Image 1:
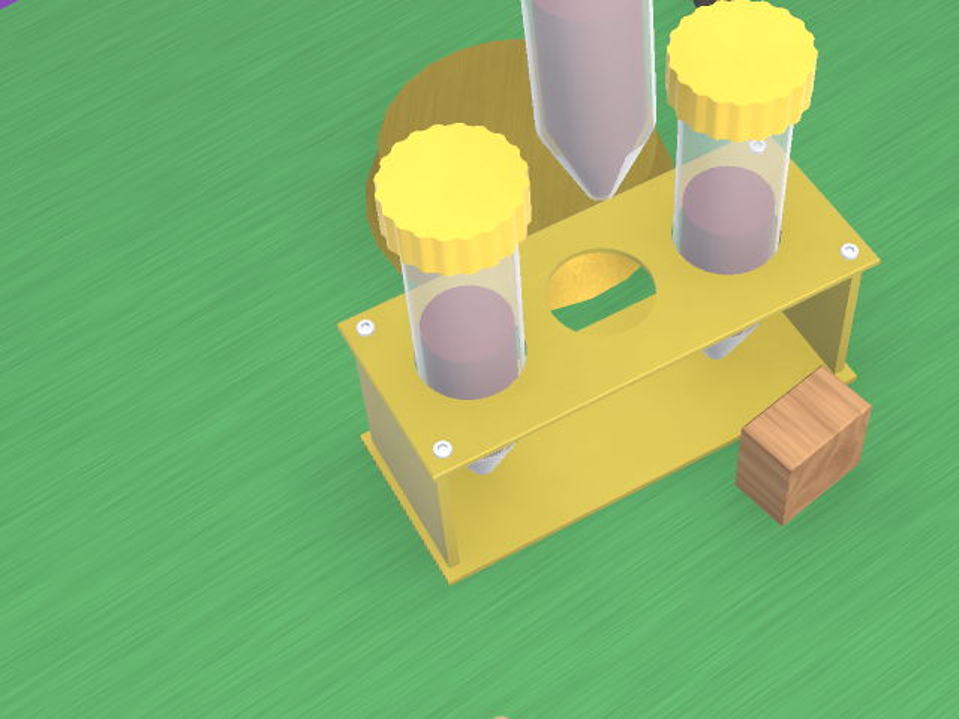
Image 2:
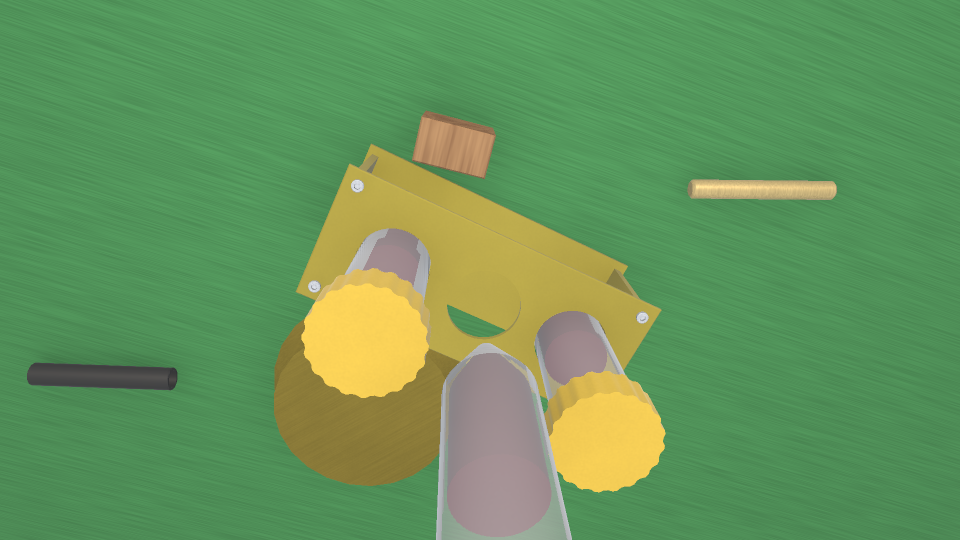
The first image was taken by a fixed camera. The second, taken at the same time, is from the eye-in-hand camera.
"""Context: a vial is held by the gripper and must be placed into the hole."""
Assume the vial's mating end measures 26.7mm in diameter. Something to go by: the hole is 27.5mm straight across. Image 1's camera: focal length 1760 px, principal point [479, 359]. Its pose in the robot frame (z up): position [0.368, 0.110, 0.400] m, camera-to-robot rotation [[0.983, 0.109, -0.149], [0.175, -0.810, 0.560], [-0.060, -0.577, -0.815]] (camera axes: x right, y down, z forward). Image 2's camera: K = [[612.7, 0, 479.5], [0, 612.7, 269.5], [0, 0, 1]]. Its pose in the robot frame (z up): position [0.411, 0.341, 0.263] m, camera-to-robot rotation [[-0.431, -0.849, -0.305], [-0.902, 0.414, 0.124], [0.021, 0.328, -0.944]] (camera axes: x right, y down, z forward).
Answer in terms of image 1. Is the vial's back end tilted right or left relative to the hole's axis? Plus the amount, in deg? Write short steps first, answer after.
Tip at [600, 190]
50 mm back along its center line: [588, 30]
If it were straight, that would be at [600, 31]
The difference has a component of 11.1 px left
At about 4.84 px/mm, that's 11.1 / 4.84 = 2.3 mm
Its back end leans asin(2.3 / 50) = 3° that way, so its tip points right
Answer: 3 degrees left
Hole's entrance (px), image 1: [600, 291]
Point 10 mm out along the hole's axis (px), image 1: [600, 266]
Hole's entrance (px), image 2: [483, 305]
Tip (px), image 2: [486, 352]
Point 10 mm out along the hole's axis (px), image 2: [484, 316]
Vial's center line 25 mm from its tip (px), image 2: [490, 397]
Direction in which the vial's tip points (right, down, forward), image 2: [-0.04, -0.37, 0.93]
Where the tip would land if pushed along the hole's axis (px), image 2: [483, 305]
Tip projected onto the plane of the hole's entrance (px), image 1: [601, 290]
